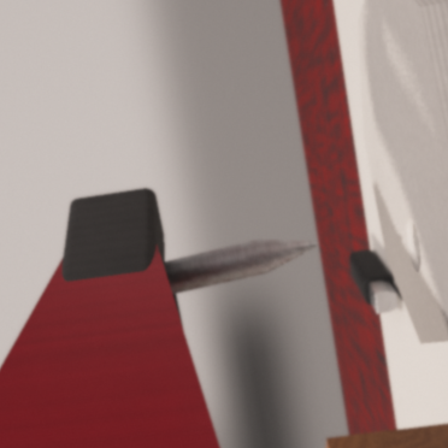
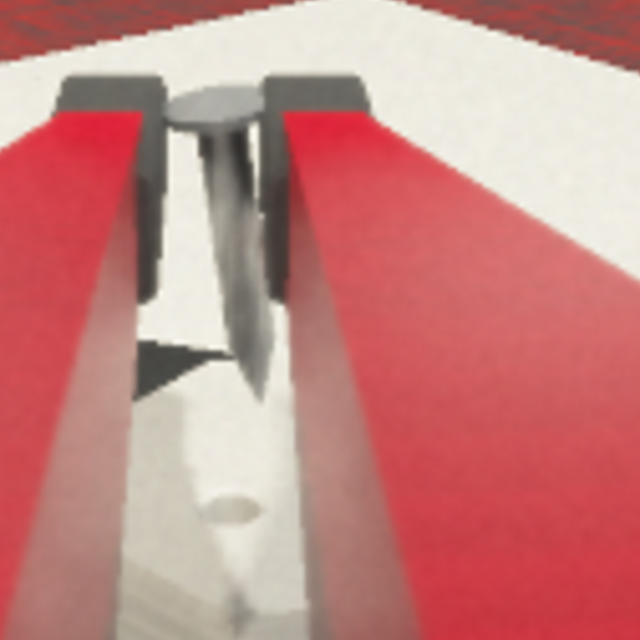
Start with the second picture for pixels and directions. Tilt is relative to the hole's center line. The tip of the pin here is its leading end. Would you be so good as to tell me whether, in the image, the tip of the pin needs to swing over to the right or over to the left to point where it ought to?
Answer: It needs to swing 5.4° over to the left.
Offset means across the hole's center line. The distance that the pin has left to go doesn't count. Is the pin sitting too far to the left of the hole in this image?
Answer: No
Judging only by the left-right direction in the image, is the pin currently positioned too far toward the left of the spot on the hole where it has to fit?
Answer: No
